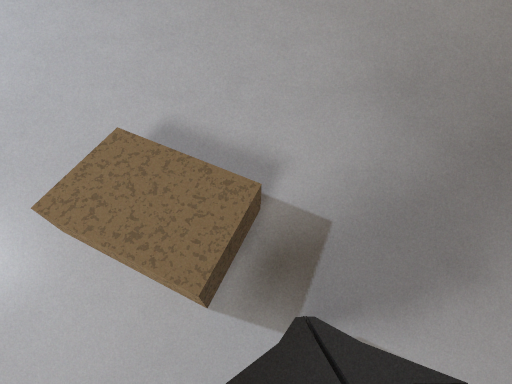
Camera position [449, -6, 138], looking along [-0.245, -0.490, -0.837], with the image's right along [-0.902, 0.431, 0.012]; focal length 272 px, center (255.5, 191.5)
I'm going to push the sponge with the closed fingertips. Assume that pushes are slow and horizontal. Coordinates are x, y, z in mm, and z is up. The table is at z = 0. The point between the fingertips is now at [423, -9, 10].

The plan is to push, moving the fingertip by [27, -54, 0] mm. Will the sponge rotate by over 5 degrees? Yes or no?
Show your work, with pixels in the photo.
The push goes from [304, 330] to [201, 246].
In the photo, it goes mostly left.
The center of mass is at [157, 208].
The push's line passes through the center of mass.
Pushing left, through the center of mass, slides it with almost no turn.
Answer: No

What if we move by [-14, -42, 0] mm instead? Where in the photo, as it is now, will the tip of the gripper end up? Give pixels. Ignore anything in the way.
[285, 235]
